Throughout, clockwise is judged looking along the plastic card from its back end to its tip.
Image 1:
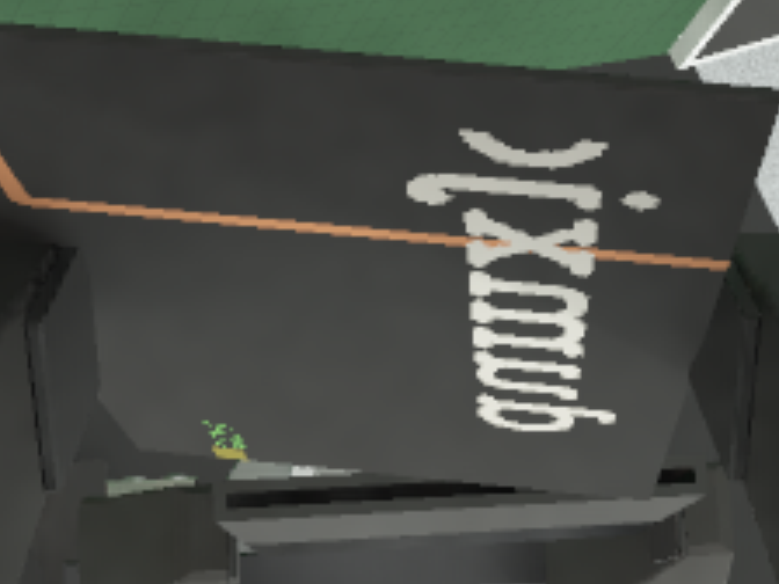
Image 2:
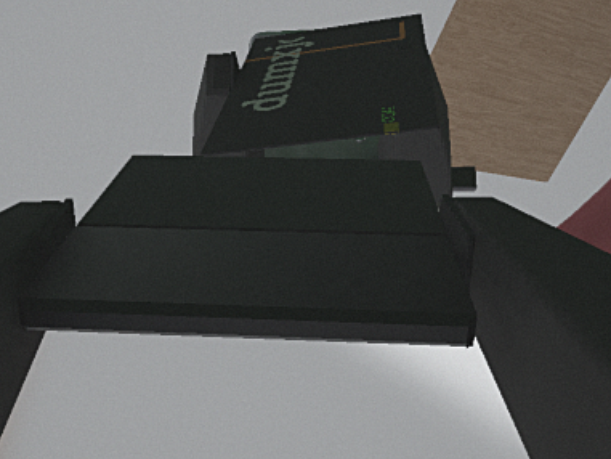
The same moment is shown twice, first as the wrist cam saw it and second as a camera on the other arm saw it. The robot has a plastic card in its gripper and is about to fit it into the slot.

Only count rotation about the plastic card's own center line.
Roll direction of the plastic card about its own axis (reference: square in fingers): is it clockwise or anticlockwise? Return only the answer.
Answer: clockwise
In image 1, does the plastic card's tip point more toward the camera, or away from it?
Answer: away
